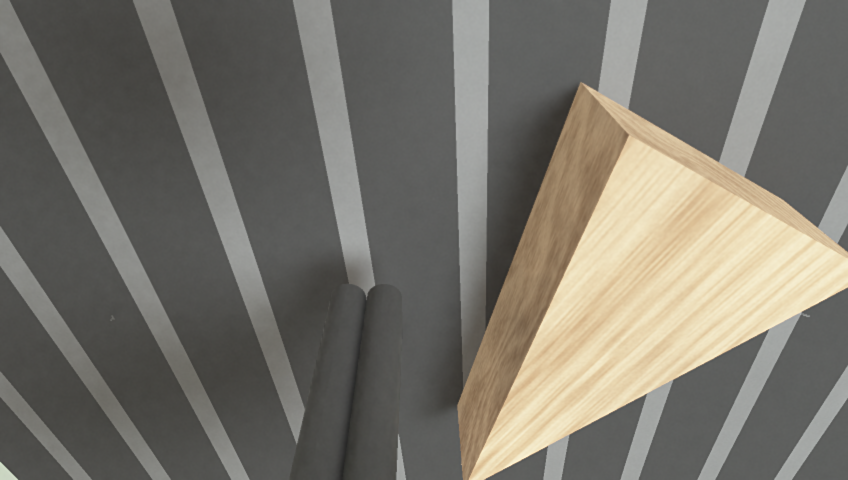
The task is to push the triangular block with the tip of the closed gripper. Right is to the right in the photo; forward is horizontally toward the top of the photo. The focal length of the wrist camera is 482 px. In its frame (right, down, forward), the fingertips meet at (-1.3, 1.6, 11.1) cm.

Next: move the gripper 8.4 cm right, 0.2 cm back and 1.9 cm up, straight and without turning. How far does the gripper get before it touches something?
About 2.8 cm

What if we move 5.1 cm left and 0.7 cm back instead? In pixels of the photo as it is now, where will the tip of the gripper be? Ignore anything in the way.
(153, 334)

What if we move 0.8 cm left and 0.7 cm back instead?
(336, 333)

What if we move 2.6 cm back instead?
(374, 385)

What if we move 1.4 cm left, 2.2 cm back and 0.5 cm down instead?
(322, 361)
